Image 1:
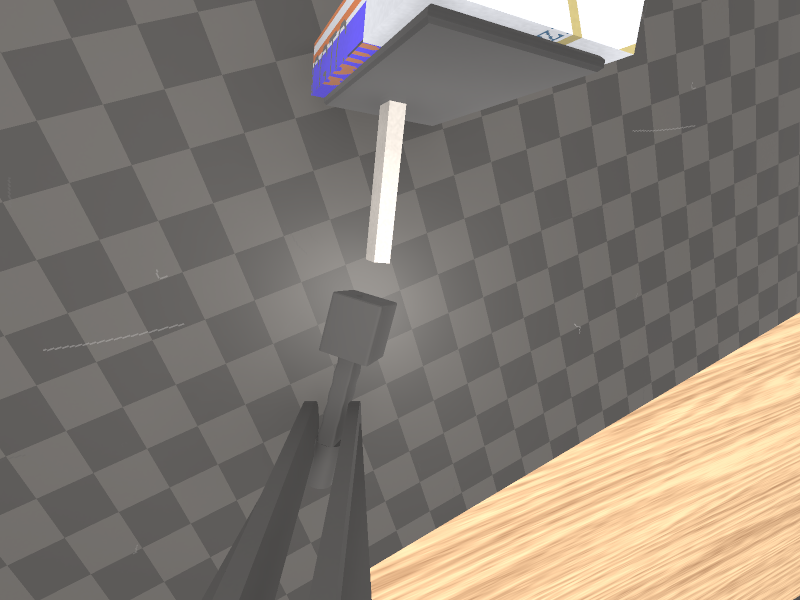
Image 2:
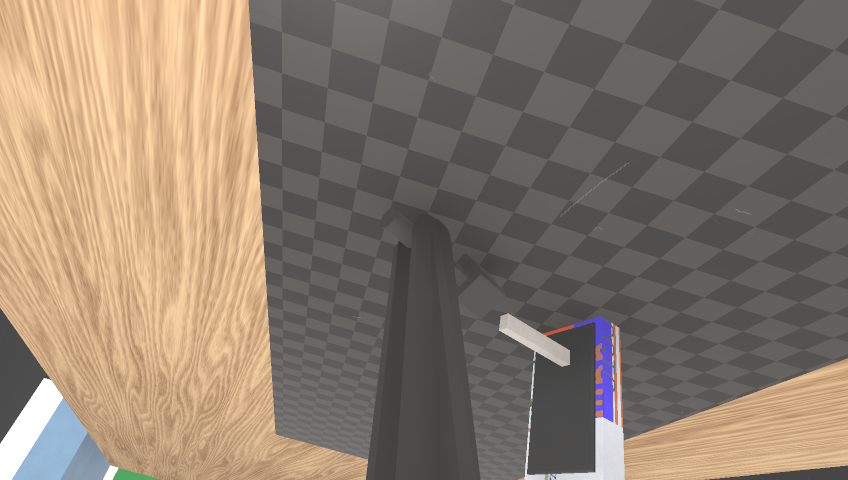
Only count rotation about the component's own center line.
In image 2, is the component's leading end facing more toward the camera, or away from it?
away
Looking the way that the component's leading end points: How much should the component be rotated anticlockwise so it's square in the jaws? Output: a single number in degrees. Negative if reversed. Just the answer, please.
-16
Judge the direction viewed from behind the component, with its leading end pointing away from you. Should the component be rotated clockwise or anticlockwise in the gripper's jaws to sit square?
clockwise
